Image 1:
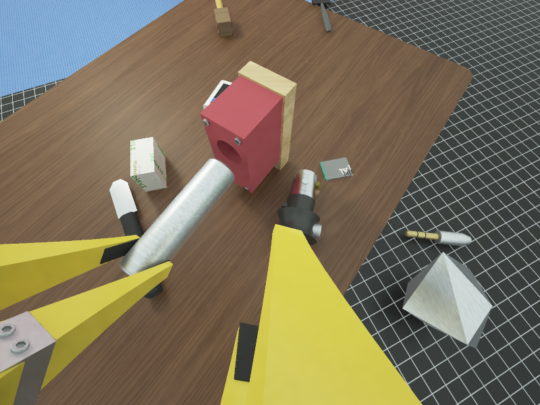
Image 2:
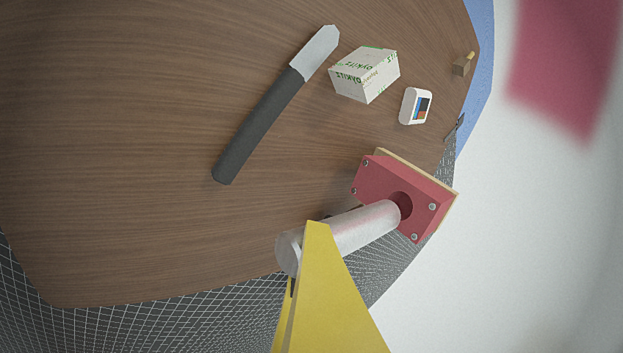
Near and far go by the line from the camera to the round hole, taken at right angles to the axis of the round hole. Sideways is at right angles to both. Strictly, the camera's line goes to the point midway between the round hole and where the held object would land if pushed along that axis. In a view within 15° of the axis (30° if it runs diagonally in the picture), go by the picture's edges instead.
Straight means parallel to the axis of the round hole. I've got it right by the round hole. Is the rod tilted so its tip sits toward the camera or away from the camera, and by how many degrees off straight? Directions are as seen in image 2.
Tip toward the camera, 2°
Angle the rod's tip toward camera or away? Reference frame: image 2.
away
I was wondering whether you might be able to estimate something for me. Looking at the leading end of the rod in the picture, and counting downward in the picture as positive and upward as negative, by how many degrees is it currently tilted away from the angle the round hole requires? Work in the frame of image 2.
-3°
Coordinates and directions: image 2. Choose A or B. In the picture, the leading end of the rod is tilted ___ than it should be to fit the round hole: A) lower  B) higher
B
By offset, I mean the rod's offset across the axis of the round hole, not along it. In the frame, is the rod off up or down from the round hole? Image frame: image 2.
down
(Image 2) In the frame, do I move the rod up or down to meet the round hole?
up
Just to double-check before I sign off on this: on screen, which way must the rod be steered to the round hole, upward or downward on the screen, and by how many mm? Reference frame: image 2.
Upward, 3 mm
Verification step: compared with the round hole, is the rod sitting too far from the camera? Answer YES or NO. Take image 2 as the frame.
YES
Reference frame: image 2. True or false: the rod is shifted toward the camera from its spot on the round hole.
False
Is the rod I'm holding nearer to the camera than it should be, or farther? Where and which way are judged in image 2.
It's farther than it should be.
